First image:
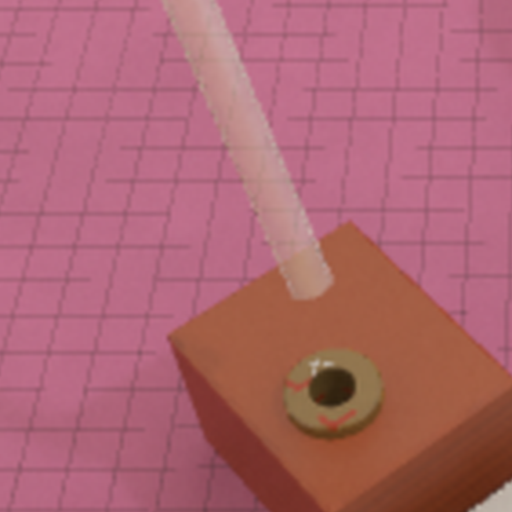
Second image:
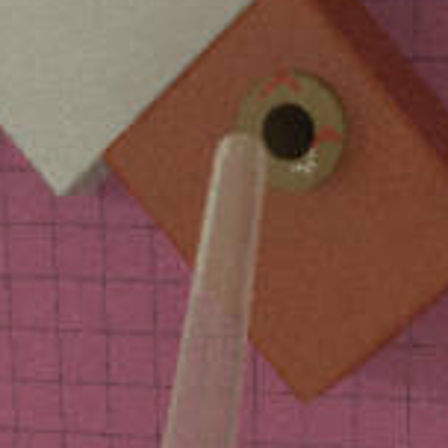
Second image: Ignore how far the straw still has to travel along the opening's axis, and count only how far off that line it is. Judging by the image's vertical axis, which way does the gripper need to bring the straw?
Up
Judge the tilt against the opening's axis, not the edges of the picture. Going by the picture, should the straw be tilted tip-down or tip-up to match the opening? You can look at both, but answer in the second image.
tip-down
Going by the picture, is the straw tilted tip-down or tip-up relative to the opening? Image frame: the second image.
tip-up
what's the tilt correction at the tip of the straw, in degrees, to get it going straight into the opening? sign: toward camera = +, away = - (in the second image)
+12°
